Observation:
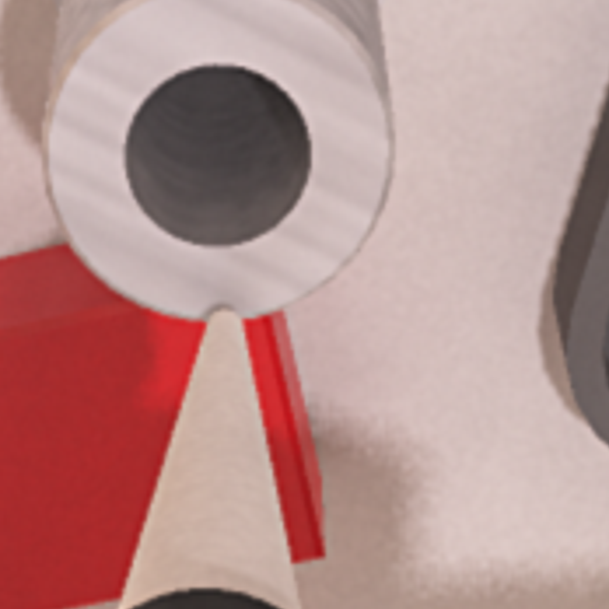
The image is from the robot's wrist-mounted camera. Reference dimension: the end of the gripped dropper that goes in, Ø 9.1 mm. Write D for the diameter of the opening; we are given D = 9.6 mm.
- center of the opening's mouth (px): (217, 157)
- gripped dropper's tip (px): (224, 326)
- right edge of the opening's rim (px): (311, 156)
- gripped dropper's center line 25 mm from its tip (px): (213, 553)
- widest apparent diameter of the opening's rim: 188 px
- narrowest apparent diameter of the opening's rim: 182 px
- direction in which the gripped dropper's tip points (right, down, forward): [0.06, -0.60, 0.80]
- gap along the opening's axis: 2 mm
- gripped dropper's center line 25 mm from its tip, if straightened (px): (224, 550)
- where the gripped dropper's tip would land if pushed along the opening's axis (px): (225, 310)
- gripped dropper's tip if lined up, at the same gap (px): (217, 171)

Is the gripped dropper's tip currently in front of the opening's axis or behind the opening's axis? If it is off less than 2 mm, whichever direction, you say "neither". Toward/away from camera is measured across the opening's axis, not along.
behind
